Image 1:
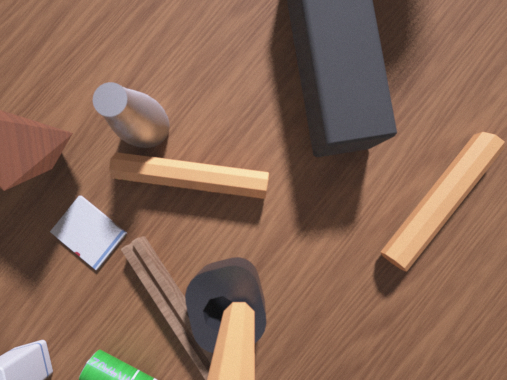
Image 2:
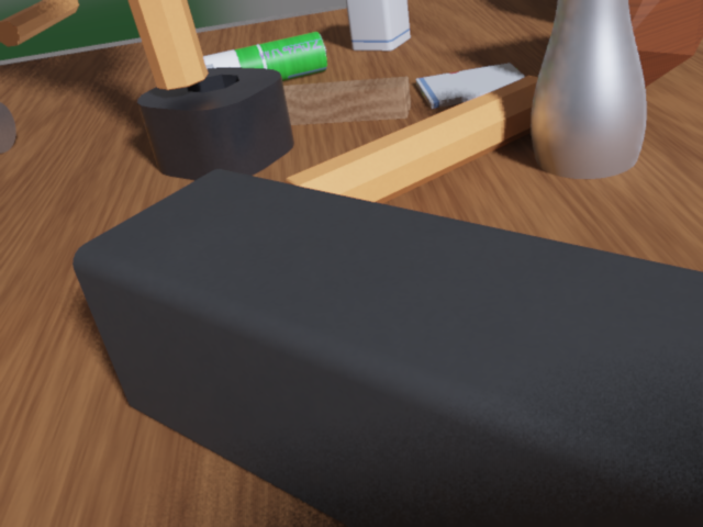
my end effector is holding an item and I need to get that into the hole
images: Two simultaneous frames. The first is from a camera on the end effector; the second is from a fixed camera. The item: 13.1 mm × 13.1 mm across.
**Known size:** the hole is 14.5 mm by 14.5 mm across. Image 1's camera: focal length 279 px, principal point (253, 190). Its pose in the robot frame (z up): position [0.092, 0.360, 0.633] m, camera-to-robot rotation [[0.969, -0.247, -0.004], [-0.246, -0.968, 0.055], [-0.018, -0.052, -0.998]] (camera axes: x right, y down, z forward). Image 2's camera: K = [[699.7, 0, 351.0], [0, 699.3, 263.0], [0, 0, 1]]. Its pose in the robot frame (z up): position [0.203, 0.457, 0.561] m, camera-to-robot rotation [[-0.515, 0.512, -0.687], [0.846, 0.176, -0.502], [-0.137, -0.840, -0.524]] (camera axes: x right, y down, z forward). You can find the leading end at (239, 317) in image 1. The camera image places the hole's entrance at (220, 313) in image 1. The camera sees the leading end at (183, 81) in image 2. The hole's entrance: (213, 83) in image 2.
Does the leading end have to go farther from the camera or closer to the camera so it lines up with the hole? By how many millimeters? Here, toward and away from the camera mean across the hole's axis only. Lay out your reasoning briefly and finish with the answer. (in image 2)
Image 2: leading end at (183, 81), hole at (213, 83)
Image 1: leading end at (239, 317), hole at (220, 313)
Let g be the gap along the axis, d the offset away from image 2's camera, and s the offset to the right in image 2
s ≈ -7.7 mm
In image 2 it looks 2.0 mm out along the axis: 0.96 g + 0.27 d + 0.01 s = 2.0
In image 1 it looks -1.2 mm out along the axis: 0.38 g + 0.91 d - 0.16 s = -1.2
Solving: g = 3.3 mm, d = -4.1 mm
Final answer: Farther, 4.1 mm

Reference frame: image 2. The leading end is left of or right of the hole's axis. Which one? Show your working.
Leading end at (183, 81), hole at (213, 83)
Gap along the axis ≈ 3.2 mm
Pushed straight in, it lands at (186, 93)
Its miss has a component of 28.3 px left
Scale that way ≈ 3.67 px/mm
Offset = 28.3 / 3.67 = 7.7 mm
Final answer: Left
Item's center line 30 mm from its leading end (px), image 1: (234, 359)
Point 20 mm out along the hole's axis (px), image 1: (212, 334)
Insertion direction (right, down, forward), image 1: [0.02, 0.05, 1.00]
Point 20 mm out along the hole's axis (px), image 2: (194, 9)
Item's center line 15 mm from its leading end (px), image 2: (165, 25)
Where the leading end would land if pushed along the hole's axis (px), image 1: (239, 314)

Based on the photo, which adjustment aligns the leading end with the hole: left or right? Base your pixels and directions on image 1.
Left

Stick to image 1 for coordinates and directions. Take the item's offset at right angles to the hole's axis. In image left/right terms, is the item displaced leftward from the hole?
No
